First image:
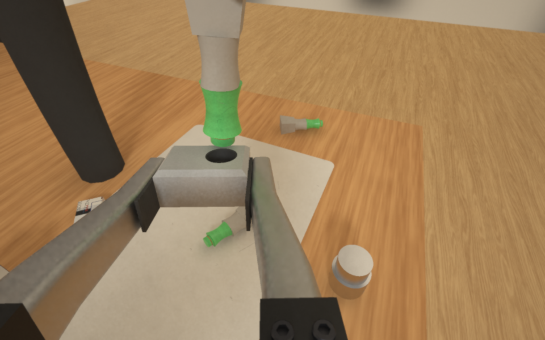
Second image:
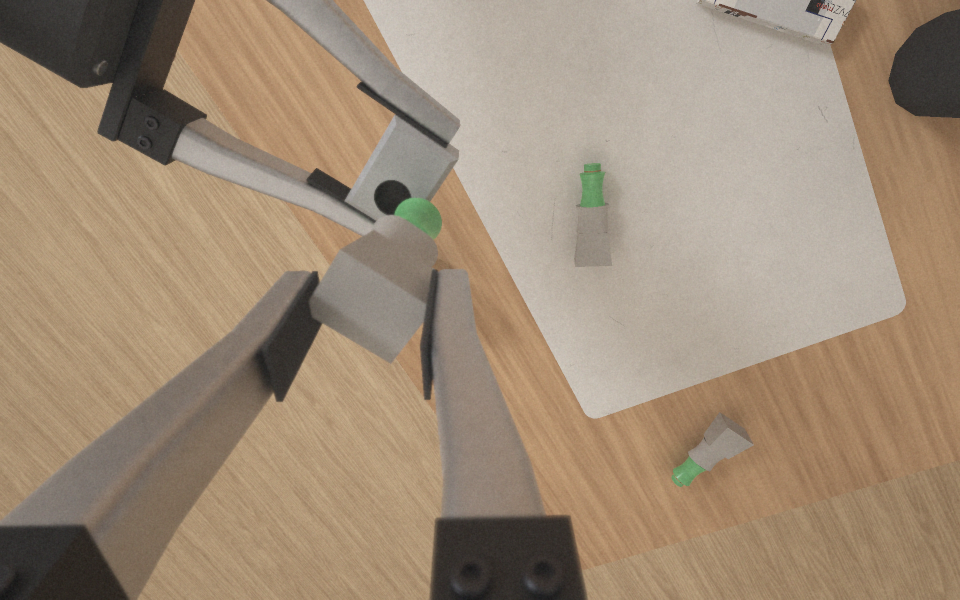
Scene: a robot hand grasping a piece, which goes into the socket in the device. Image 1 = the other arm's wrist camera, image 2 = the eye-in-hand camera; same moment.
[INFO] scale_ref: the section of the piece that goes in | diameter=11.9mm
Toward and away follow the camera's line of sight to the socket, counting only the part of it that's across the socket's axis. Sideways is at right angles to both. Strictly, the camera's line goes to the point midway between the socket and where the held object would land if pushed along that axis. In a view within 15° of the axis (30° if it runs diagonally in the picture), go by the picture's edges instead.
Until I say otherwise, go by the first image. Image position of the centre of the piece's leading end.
(222, 141)
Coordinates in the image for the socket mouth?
(221, 155)
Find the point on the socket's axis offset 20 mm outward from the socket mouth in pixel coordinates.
(217, 113)
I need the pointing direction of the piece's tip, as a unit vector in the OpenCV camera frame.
[-0.08, 0.82, 0.57]
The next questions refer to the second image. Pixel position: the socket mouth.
(392, 198)
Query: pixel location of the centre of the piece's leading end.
(421, 215)
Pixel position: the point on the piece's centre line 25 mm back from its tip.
(407, 240)
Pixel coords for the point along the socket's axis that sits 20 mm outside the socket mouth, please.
(384, 215)
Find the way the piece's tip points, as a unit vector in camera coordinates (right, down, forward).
[0.09, -0.48, 0.87]
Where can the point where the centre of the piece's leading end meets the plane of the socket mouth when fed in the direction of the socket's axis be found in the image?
(421, 214)
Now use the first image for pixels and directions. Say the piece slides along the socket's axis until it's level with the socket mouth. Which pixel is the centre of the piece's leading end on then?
(223, 143)
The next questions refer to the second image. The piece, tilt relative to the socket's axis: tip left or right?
Right
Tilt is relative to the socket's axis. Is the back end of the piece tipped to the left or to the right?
left
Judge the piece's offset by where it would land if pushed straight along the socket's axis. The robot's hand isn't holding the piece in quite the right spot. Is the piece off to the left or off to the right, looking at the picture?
It's off to the right.
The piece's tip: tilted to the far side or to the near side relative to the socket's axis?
Near side
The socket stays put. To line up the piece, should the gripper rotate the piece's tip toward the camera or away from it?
Rotate the tip 3° away from the camera.
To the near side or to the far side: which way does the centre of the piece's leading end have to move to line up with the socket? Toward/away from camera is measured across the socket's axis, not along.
Near side
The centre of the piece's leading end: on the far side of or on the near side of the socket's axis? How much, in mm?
1.9 mm to the far side
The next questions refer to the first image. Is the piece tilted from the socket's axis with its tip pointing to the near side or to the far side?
Far side
